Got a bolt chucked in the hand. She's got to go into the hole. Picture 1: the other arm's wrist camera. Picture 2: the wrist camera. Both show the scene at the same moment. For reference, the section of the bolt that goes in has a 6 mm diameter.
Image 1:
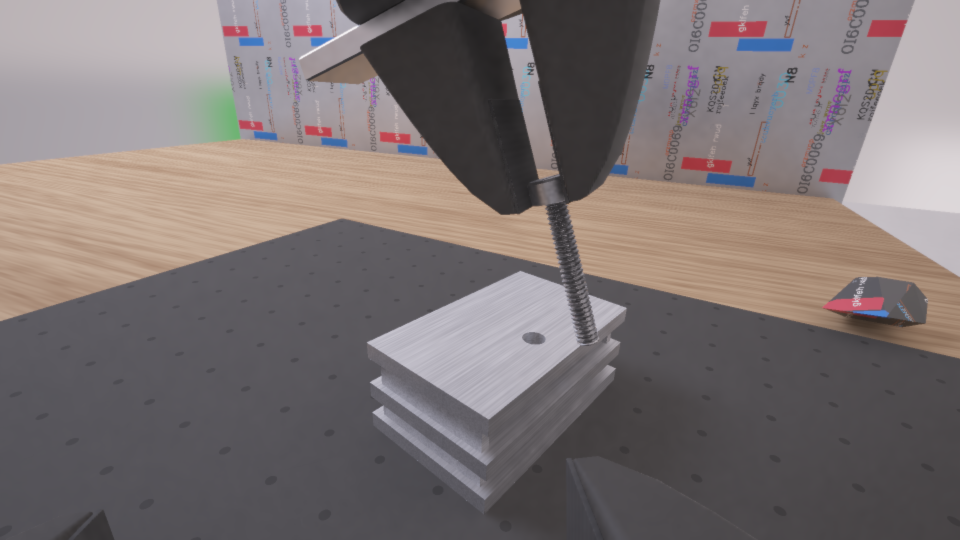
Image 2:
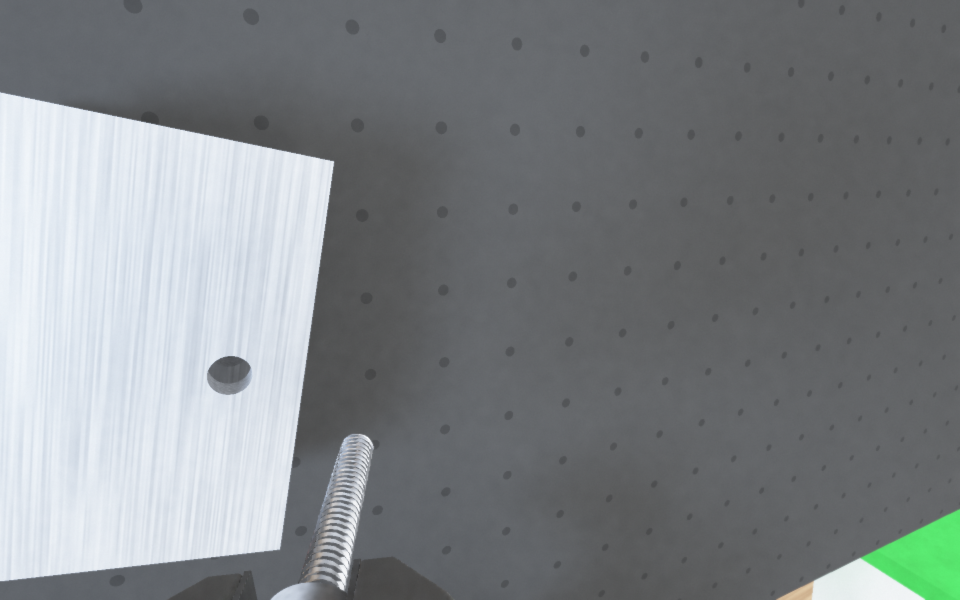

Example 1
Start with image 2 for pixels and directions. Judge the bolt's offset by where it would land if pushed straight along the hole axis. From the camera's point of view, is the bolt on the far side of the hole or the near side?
The far side
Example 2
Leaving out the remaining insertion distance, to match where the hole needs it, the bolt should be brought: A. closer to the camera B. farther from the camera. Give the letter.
A
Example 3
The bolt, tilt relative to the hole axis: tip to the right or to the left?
Right
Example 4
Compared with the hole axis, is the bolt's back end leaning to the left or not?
Yes
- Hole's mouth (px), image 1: [533, 338]
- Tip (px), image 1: [588, 341]
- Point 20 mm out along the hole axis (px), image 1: [539, 281]
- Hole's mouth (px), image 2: [230, 375]
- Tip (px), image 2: [357, 446]
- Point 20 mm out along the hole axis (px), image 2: [231, 424]
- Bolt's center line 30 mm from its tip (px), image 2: [326, 568]
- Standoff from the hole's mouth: 12.4 mm
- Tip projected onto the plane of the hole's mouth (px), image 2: [344, 417]
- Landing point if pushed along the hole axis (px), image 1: [582, 379]
